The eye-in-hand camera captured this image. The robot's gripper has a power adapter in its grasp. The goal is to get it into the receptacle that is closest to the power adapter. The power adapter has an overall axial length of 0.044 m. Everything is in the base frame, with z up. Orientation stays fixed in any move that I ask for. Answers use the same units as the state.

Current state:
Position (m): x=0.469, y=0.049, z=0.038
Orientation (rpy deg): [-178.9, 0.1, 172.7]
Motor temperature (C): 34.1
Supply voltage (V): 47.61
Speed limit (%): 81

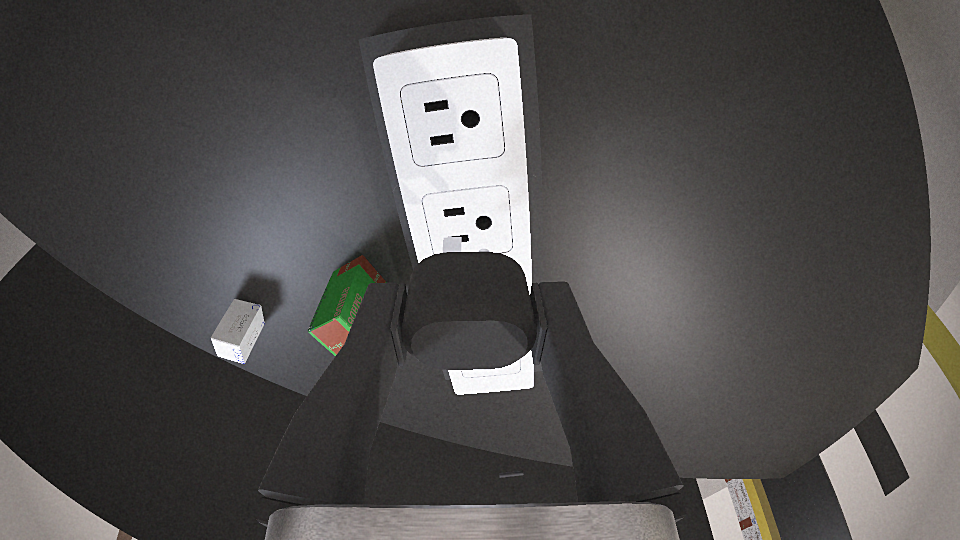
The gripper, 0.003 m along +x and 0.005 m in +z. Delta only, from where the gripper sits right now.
x=0.003, y=0.000, z=0.005

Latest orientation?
[-178.9, 0.1, 172.7]
